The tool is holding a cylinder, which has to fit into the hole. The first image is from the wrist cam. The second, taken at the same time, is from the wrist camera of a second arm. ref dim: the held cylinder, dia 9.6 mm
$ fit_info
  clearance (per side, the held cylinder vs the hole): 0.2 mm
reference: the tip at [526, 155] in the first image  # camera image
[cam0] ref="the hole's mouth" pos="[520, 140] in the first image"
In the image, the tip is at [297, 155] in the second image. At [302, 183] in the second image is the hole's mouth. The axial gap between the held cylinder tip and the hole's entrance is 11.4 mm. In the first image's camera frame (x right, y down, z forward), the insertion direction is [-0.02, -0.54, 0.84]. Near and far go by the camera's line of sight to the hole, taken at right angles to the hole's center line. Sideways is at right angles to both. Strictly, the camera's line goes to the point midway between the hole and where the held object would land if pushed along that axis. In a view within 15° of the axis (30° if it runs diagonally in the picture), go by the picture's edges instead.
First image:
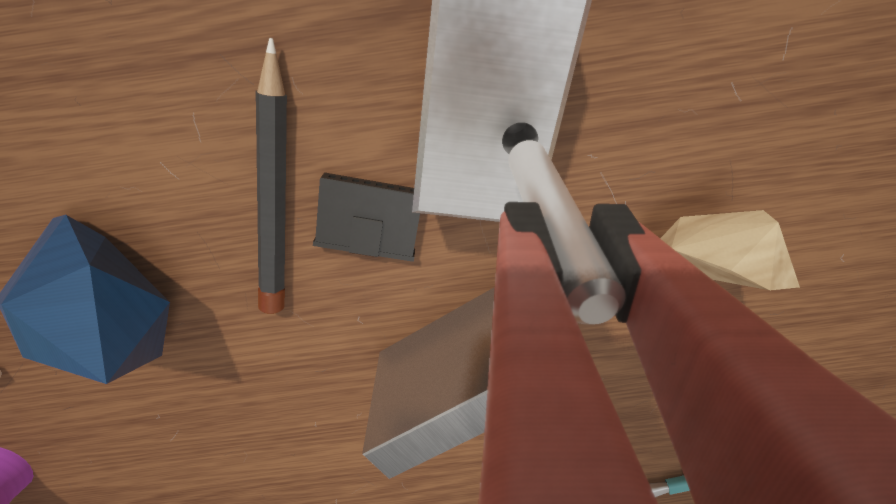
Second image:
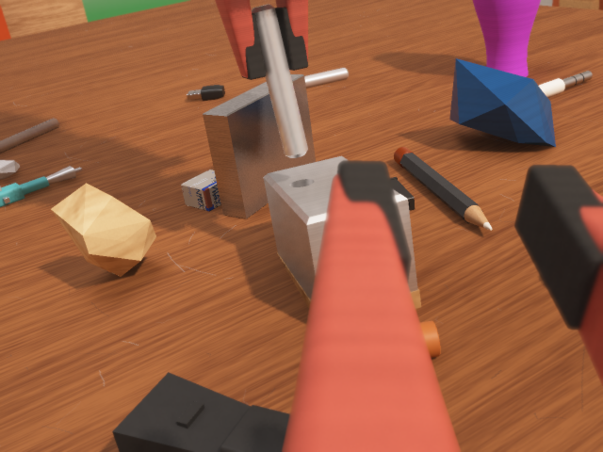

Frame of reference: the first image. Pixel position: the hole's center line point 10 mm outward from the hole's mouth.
[525, 153]
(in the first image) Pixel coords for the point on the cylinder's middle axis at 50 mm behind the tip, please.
[584, 279]
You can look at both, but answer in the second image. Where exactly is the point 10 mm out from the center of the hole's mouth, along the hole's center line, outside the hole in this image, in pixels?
[297, 159]
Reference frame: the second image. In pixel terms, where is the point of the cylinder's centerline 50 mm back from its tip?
[266, 27]
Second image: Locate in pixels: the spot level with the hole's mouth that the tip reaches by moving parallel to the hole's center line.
[302, 183]
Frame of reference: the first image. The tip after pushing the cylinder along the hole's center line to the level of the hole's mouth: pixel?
[520, 140]
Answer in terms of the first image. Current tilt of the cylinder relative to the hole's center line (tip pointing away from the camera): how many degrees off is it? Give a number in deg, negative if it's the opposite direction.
-3
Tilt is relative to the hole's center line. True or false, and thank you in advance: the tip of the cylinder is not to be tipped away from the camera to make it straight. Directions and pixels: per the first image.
False
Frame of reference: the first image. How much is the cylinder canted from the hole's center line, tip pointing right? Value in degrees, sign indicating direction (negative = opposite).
-2
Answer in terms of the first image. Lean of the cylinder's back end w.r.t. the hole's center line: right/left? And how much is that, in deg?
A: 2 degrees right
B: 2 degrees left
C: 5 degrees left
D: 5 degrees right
A
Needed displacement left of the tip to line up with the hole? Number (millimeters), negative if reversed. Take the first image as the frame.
0.0
